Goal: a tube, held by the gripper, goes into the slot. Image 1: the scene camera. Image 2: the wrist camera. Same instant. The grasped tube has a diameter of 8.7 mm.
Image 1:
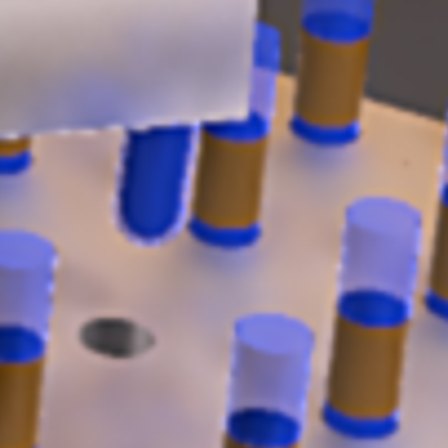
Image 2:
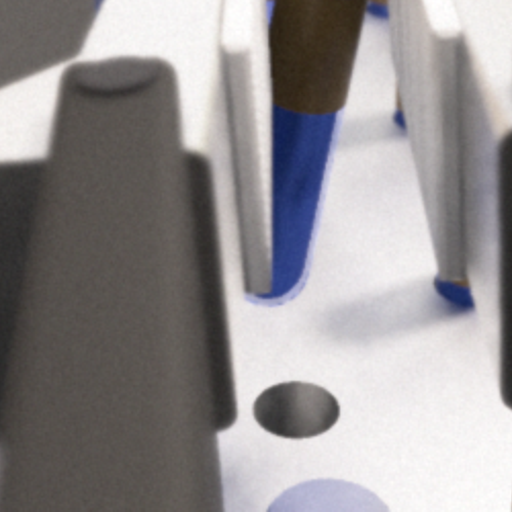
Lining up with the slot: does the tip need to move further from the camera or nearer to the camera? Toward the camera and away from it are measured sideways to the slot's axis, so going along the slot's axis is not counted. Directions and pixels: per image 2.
nearer
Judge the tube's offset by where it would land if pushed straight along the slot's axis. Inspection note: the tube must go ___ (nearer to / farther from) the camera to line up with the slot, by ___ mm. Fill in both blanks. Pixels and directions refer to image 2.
Nearer to, 4 mm
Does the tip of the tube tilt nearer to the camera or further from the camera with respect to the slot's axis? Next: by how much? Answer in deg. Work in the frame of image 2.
further, 1°
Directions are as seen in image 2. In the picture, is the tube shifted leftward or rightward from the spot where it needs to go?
It's shifted leftward.
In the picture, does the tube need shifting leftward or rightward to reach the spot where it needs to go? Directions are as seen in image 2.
It needs shifting rightward.
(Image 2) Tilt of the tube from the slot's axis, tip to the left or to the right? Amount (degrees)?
left, 9°
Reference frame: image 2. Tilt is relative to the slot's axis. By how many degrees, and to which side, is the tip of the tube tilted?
9° to the left
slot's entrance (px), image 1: [115, 337]
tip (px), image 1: [144, 238]
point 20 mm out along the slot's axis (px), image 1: [130, 190]
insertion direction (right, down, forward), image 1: [-0.04, 0.91, 0.41]
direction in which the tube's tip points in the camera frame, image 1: [-0.05, 0.83, 0.55]
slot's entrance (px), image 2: [296, 409]
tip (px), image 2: [262, 298]
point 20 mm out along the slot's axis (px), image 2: [297, 246]
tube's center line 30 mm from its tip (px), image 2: [312, 41]
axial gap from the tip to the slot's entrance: 11 mm
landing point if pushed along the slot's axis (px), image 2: [262, 385]
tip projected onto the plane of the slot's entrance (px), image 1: [136, 319]
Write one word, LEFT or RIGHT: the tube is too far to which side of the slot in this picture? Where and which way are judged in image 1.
RIGHT
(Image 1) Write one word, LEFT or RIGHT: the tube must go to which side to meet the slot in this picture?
LEFT
